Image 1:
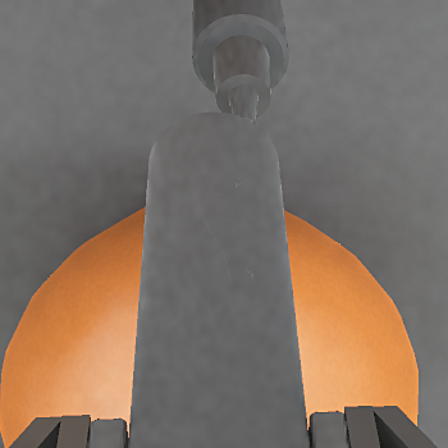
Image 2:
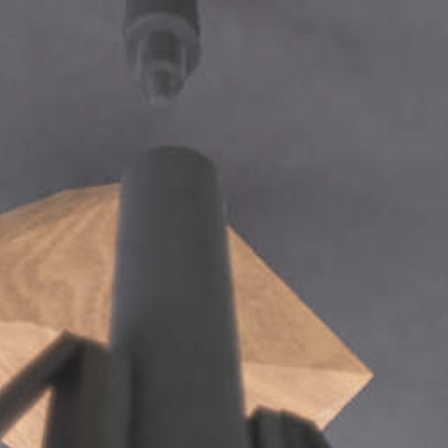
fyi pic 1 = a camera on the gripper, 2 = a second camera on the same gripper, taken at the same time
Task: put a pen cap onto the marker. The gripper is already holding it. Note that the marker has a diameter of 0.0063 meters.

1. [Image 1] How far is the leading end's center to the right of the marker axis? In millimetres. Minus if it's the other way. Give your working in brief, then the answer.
Leading end at (213, 165), marker at (245, 125)
Gap along the axis ≈ 11.5 mm
Pushed straight on, it lands at (212, 98)
Its miss has a component of 31.3 px to the left
Scale that way ≈ 10.18 px/mm
Offset = 31.3 / 10.18 = 3.1 mm
Final answer: -3.1
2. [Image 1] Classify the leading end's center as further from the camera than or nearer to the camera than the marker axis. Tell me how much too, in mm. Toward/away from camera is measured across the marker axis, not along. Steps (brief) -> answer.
Image 1: leading end at (213, 165), marker at (245, 125)
Image 2: leading end at (171, 187), marker at (160, 102)
Let g be the gap along the axis, d the offset away from image 1's camera, and s the offset to the right in image 1
s ≈ -3.1 mm
In image 1 it looks 3.3 mm out along the axis: 0.54 g + 0.84 d + 0.02 s = 3.3
In image 2 it looks 9.4 mm out along the axis: 0.49 g - 0.78 d - 0.39 s = 9.4
Solving: g = 11.4 mm, d = -3.3 mm
Final answer: nearer, 3.3 mm
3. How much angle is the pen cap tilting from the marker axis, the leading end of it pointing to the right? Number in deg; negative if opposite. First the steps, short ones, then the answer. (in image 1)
Leading end at (213, 165)
30 mm back along its center line: (218, 430)
If it were straight, that would be at (218, 430)
The difference has a component of 0.0 px to the right
At about 15.61 px/mm, that's 0.0 / 15.61 = 0.0 mm
Its tail end leans asin(0.0 / 30) = 0° that way
Final answer: 0
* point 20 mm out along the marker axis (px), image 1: (253, 254)
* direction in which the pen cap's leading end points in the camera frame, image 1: [-0.06, -0.59, 0.81]
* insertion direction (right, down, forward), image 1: [-0.06, -0.59, 0.81]
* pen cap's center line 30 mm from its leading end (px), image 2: (174, 402)
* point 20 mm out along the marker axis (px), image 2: (160, 202)
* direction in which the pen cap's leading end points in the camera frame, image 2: [-0.06, -0.59, 0.81]
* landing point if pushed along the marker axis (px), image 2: (171, 133)
